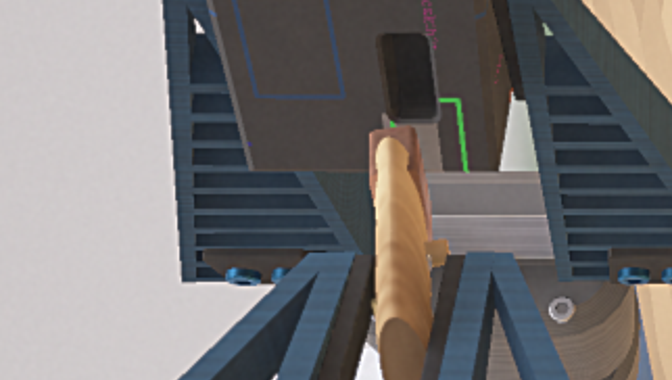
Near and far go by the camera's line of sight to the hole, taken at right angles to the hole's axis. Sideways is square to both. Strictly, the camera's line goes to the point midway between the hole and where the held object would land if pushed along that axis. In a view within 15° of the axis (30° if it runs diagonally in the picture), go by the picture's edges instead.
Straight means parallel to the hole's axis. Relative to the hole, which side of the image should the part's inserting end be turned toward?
Right
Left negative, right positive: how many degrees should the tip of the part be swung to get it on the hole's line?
10°
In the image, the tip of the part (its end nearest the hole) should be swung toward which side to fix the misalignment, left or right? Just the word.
right
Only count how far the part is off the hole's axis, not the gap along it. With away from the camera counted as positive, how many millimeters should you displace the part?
-7 mm
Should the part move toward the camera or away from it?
toward
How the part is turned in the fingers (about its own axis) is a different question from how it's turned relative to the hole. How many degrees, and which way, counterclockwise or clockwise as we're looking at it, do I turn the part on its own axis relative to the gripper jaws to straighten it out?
3 degrees clockwise
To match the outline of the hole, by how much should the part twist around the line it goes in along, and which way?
Clockwise, 3°.
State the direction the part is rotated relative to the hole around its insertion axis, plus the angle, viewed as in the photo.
counterclockwise, 3°
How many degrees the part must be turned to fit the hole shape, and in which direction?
3° clockwise
